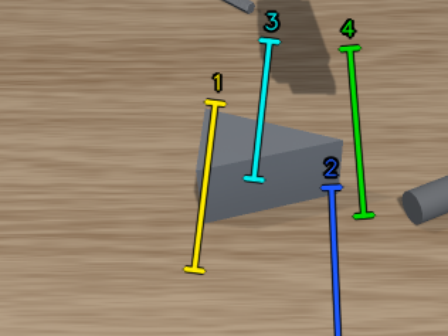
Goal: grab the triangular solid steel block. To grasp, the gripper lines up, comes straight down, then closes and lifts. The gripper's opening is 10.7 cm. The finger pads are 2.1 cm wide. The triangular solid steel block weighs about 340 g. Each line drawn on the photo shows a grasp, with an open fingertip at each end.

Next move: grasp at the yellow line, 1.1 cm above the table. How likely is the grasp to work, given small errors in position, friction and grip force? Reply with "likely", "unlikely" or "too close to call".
likely
